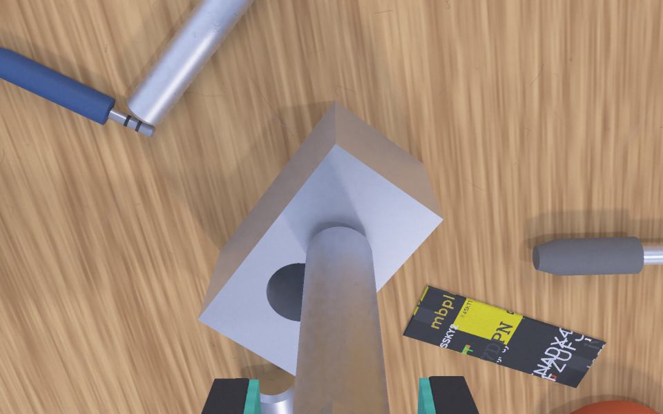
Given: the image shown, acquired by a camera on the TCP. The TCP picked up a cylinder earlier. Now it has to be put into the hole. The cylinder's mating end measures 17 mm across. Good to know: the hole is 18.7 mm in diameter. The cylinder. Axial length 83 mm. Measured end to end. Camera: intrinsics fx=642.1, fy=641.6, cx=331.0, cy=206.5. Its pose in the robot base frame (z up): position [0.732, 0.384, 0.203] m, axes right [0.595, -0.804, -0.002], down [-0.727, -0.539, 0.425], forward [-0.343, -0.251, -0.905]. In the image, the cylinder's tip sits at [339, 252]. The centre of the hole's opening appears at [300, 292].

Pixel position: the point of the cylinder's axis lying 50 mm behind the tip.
[340, 379]
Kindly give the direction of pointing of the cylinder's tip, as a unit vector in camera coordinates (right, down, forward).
[0.01, -0.41, 0.91]
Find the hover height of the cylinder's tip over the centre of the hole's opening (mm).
1.6 mm
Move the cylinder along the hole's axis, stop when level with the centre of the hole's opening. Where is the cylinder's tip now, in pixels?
[339, 250]
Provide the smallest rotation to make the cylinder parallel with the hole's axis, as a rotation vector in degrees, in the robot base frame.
[1, -1, 0]
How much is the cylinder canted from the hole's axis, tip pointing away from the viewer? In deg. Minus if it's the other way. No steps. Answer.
1
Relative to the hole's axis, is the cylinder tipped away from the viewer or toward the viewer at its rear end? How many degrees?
Toward, 1°
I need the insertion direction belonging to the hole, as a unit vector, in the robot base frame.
[0.00, 0.00, -1.00]
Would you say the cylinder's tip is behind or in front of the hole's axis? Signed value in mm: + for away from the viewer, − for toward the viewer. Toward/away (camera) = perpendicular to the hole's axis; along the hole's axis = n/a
-13.6
